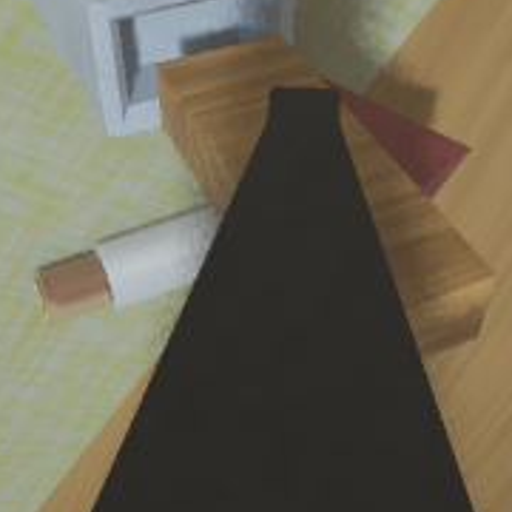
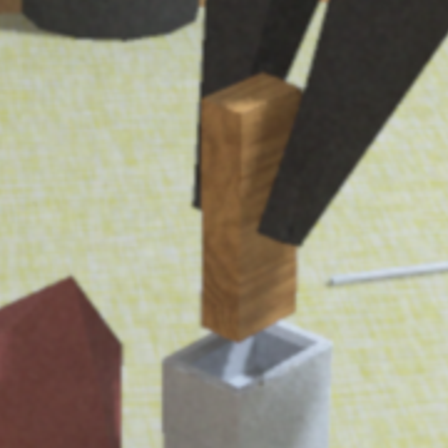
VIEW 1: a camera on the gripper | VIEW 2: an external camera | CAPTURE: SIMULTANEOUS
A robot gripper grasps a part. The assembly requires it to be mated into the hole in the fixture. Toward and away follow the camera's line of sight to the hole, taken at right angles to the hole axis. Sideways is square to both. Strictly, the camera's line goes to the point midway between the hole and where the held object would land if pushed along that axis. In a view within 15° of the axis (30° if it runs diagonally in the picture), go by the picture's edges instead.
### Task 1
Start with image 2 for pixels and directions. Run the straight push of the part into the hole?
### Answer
Yes. It's lined up and straight, so push it straight in.
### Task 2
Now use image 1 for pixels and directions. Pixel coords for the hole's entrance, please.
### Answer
(200, 53)
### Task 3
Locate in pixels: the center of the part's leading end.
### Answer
(220, 79)
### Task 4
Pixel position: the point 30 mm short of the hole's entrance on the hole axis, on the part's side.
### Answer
(292, 175)
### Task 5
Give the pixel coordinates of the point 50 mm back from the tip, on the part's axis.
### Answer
(409, 328)
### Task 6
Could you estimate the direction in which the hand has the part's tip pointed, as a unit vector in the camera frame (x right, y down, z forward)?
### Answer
[-0.45, -0.64, 0.62]
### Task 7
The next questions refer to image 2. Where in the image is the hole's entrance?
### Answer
(248, 350)
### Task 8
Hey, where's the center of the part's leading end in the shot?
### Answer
(248, 319)
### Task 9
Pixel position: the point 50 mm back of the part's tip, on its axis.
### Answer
(252, 98)
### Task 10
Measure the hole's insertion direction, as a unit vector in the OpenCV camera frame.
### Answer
[-0.05, 0.89, 0.45]
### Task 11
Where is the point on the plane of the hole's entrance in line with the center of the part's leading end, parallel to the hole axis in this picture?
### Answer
(248, 350)
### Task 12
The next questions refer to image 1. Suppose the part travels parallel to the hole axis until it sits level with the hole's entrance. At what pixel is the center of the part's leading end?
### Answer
(200, 53)
